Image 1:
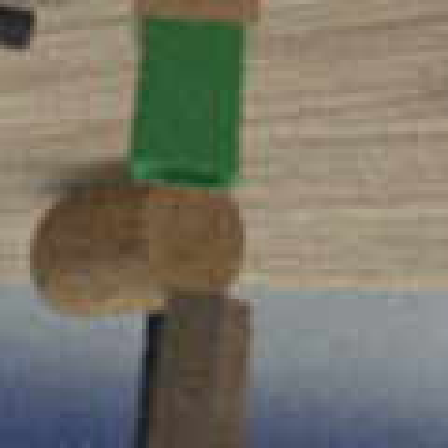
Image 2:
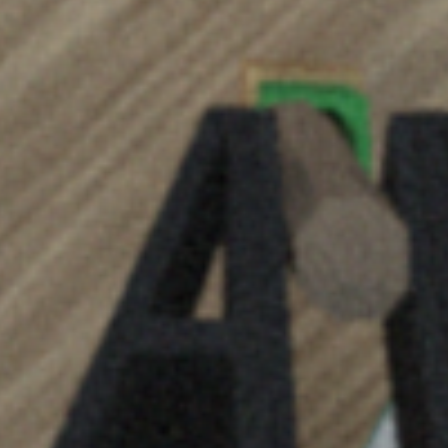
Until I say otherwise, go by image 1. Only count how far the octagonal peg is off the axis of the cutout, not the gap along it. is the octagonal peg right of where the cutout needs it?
yes
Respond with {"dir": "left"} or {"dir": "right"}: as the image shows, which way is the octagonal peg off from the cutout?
{"dir": "right"}
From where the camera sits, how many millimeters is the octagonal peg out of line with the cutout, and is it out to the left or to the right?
3.3 mm, to the right
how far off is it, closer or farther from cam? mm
farther, 1.6 mm
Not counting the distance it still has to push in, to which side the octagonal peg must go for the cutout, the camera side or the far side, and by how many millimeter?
To the camera side, 1.6 mm.
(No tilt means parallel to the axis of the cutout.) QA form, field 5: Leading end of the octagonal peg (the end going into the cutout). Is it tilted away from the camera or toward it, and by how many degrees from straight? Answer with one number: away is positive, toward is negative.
6°
